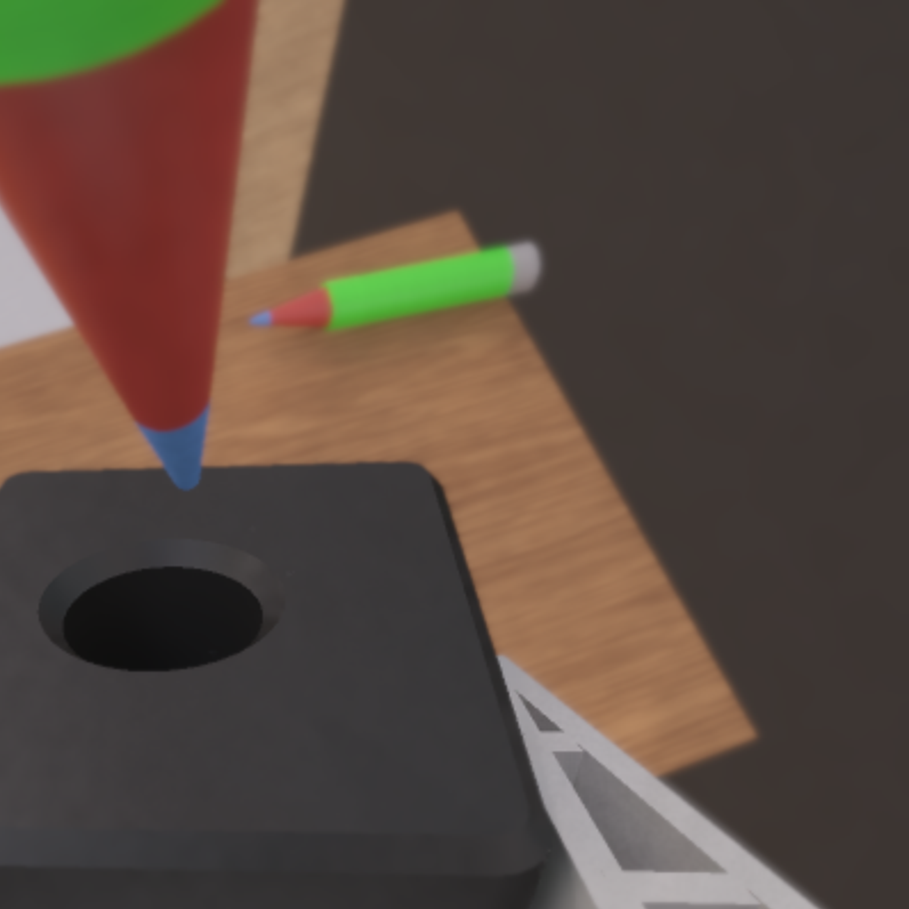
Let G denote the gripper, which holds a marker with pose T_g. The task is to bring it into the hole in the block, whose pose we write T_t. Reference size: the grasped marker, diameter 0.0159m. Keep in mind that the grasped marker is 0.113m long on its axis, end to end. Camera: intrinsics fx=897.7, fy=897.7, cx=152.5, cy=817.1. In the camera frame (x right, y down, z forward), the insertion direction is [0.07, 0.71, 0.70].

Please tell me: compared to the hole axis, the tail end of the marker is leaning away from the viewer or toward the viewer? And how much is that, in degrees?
29.4 deg toward
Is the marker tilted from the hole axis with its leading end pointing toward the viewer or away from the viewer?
away
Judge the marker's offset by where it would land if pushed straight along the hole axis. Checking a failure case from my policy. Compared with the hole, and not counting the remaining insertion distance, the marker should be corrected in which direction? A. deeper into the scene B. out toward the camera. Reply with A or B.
A
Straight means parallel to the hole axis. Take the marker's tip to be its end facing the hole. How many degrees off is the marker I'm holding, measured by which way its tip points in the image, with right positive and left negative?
7.0°
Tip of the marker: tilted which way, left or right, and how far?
7.0° to the right
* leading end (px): (187, 478)
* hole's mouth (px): (160, 598)
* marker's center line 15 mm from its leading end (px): (143, 278)
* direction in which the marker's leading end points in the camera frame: [0.17, 0.26, 0.95]
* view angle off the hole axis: 59.0 deg
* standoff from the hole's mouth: 14.8 mm
